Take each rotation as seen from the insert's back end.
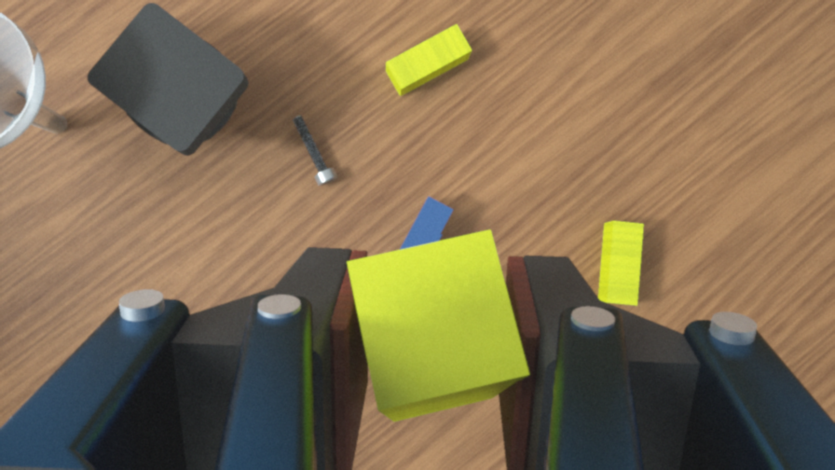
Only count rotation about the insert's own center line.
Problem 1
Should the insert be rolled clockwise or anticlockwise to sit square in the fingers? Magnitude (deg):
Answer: clockwise, 15 degrees
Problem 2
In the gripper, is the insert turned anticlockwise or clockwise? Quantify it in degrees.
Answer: anticlockwise, 15 degrees
